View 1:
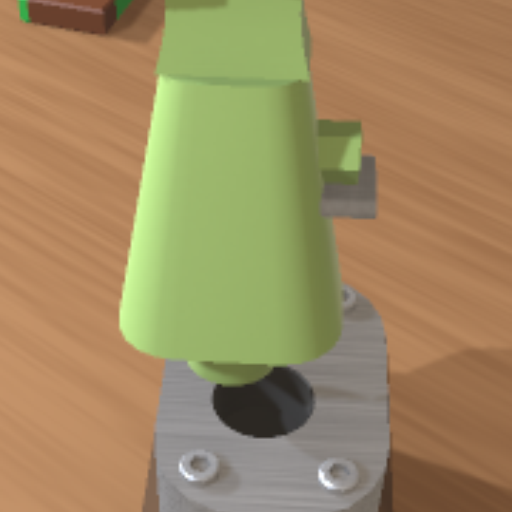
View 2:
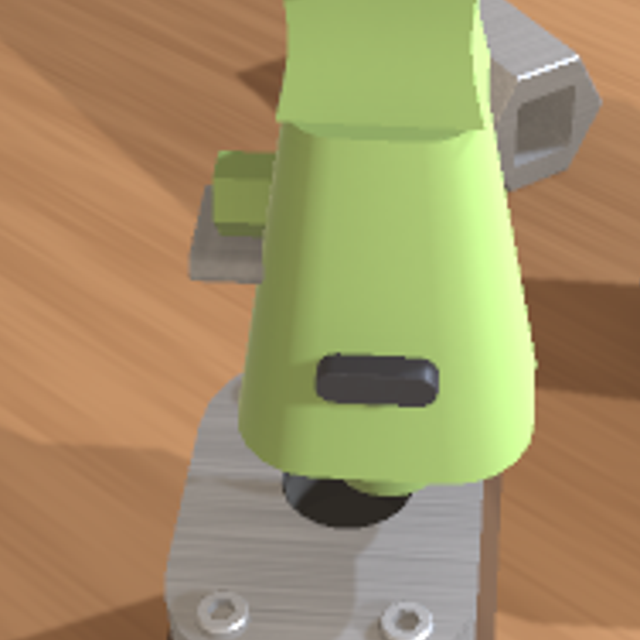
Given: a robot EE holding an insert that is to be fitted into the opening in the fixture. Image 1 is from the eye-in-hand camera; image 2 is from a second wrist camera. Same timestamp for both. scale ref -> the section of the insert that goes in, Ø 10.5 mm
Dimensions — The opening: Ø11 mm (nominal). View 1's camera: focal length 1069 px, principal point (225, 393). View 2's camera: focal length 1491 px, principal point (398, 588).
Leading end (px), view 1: (232, 354)
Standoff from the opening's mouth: 5.3 mm
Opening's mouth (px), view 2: (348, 479)
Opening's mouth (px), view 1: (263, 398)
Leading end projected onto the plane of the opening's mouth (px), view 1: (231, 386)
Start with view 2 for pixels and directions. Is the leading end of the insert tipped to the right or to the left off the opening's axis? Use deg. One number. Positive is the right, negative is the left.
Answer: 0
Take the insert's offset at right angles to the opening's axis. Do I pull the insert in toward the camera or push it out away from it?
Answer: Push it out away from the camera, 1.9 mm.
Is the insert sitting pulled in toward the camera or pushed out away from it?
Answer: Pulled in toward the camera, 1.9 mm.
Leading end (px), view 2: (389, 449)
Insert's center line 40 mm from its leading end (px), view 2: (383, 15)
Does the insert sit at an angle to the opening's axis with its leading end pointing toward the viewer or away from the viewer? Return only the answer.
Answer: Away
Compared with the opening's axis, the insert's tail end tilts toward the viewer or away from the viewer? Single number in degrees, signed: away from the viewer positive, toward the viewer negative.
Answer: -4
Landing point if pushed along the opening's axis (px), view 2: (389, 494)
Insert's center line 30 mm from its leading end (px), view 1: (234, 106)
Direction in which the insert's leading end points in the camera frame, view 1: [0.00, 0.72, 0.69]
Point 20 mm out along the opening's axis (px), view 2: (341, 294)
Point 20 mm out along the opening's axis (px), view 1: (268, 263)
